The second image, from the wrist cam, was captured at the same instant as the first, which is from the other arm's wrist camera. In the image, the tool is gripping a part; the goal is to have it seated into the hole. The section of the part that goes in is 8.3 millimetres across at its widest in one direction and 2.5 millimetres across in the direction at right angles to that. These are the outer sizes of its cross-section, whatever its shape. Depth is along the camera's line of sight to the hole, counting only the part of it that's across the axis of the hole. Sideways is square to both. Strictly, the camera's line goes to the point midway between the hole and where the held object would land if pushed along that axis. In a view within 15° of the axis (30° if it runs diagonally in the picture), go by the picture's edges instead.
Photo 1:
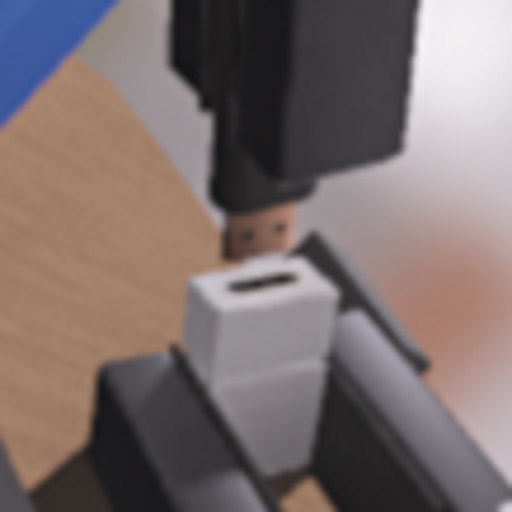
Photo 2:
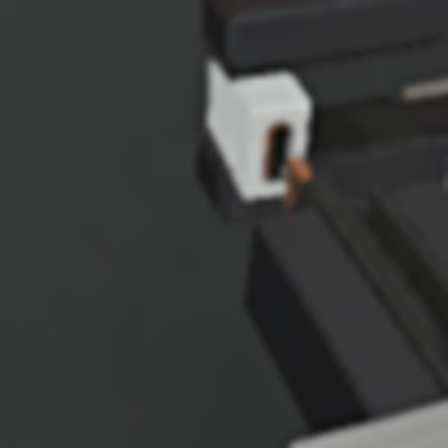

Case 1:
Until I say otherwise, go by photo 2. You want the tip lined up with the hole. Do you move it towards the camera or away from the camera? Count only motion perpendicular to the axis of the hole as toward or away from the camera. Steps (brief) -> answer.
Photo 2: tip at (292, 180), hole at (277, 153)
Photo 1: tip at (256, 252), hole at (263, 283)
Let g be the gap along the axis, d the offset away from photo 2's camera, and s the offset to the right in photo 2
s ≈ 0.0 mm
In photo 2 it looks 4.3 mm out along the axis: 0.57 g + 0.82 d = 4.3
In photo 1 it looks 3.1 mm out along the axis: 0.88 g - 0.41 d - 0.25 s = 3.1
Solving: g = 4.5 mm, d = 2.1 mm
=> Towards
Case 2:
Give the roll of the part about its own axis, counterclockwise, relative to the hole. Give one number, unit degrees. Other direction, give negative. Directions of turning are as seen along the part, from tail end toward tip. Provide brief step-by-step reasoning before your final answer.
Across its tip, its midline runs from (284, 182) to (301, 178)
Matched to the hole, that would run from (284, 182) to (301, 178)
So it's rolled about 0°
=> 0
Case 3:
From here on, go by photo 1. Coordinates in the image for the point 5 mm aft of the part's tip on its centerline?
(260, 211)
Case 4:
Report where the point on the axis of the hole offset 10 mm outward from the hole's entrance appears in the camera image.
(272, 197)
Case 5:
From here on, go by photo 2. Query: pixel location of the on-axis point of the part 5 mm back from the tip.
(307, 200)
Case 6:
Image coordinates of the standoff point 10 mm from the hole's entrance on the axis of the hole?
(298, 190)
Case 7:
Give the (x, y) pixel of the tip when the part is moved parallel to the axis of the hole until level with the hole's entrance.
(283, 164)
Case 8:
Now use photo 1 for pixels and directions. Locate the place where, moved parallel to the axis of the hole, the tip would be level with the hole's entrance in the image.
(251, 290)
